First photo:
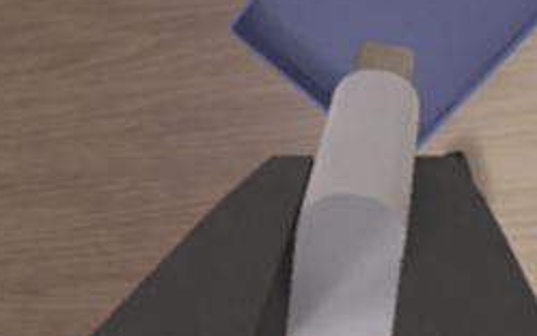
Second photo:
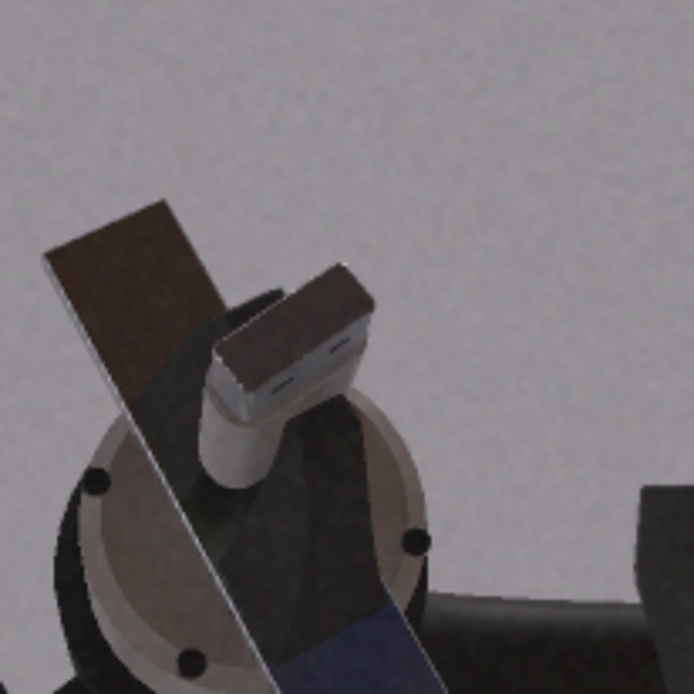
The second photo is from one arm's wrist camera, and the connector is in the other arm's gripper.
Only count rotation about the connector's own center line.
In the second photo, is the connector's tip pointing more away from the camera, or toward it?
Toward
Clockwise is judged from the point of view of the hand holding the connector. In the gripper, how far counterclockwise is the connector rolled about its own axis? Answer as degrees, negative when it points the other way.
-8.6
